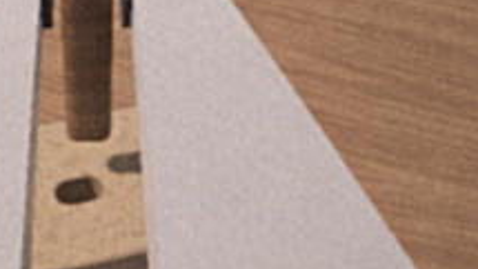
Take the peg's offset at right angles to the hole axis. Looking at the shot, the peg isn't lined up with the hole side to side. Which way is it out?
Right

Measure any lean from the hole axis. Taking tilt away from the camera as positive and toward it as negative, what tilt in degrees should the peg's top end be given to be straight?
-2°

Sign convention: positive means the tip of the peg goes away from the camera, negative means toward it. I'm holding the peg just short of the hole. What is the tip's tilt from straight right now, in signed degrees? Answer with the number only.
-2

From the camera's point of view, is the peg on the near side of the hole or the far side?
The far side.

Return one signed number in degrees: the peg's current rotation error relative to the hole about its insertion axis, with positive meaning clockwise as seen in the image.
13

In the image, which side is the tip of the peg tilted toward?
Left

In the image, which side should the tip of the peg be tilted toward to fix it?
Right
